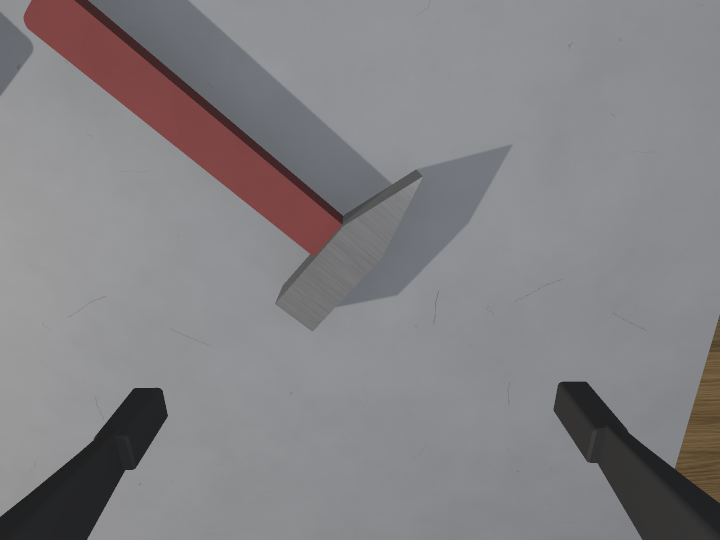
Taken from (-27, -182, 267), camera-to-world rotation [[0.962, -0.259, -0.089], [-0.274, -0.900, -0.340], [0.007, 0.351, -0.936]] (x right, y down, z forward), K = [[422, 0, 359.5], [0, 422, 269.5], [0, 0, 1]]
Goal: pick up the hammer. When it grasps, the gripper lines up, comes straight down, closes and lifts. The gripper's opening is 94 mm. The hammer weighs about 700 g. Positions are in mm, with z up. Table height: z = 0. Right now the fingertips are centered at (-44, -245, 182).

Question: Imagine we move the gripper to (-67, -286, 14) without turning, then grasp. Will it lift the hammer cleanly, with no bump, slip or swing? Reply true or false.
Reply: false

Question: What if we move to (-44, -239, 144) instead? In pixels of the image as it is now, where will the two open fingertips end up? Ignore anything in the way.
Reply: (208, 309) and (499, 305)

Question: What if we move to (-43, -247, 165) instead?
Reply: (197, 368) and (531, 363)

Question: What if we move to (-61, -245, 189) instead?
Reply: (83, 438) and (490, 432)

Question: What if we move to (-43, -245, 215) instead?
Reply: (91, 523) and (644, 514)

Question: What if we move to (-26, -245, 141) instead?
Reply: (269, 307) and (553, 303)

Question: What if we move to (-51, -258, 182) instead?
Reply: (162, 448) and (533, 443)

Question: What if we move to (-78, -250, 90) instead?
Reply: (186, 298) and (391, 295)

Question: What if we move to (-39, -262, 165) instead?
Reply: (231, 405) and (552, 400)
